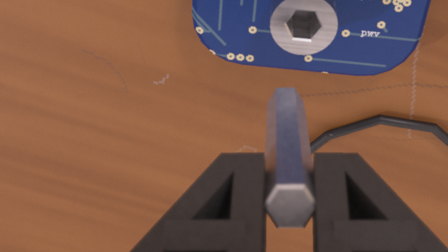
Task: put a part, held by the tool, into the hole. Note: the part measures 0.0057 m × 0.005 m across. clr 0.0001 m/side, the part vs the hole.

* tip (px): (285, 102)
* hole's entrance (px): (303, 25)
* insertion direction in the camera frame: [0.03, -0.56, 0.83]
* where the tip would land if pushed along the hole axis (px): (285, 58)
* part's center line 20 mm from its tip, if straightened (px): (285, 189)

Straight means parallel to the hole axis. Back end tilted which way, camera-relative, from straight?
Toward the camera.

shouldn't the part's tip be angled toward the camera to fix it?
yes

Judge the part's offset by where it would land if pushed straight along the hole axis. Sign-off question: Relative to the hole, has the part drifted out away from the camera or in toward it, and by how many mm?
Out away from the camera, 6.3 mm

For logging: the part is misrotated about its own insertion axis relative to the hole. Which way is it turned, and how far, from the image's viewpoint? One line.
counterclockwise 7 degrees

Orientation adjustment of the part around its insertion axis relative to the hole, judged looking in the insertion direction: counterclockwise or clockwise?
clockwise

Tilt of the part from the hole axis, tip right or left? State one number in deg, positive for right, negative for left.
-1
